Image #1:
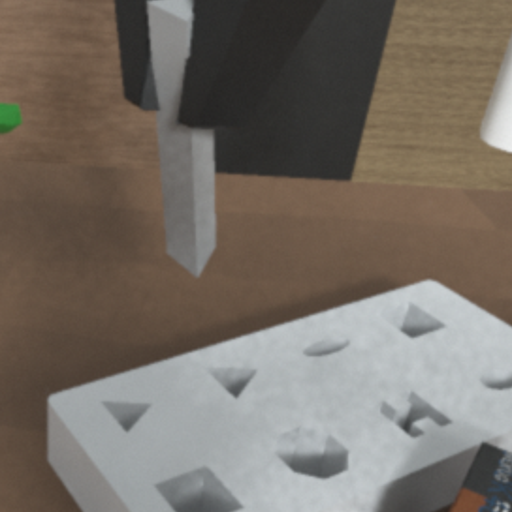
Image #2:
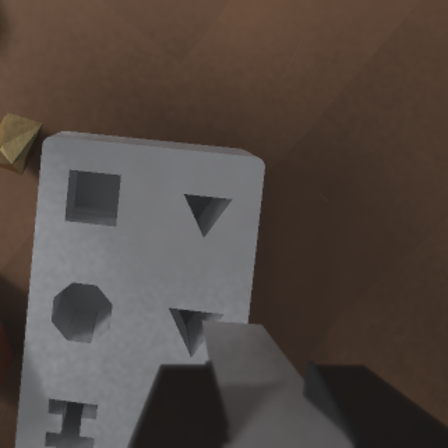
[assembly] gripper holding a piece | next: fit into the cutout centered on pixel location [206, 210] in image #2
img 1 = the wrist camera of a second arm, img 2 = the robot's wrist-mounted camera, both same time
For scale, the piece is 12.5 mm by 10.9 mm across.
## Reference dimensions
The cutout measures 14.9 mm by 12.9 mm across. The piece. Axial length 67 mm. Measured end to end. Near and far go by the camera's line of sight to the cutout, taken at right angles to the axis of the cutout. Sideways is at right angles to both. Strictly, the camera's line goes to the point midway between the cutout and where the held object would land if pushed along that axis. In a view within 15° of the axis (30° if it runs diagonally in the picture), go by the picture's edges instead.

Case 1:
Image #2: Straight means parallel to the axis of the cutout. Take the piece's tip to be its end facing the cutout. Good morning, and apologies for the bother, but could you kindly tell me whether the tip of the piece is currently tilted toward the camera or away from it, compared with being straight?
Away
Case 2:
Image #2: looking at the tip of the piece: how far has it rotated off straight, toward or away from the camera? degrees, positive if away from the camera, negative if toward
+15°
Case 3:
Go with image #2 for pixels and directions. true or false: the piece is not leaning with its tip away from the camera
false
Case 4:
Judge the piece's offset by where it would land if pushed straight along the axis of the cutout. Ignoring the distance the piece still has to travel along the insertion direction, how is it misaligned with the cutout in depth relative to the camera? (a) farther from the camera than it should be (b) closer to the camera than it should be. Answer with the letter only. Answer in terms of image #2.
a
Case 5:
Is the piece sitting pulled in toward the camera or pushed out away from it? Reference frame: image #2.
Pushed out away from the camera, 16 mm.
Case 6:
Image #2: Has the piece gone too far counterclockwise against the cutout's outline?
Yes
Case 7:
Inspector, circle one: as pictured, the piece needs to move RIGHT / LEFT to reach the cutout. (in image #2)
Right
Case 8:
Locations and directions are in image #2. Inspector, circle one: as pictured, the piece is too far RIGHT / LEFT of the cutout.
Left
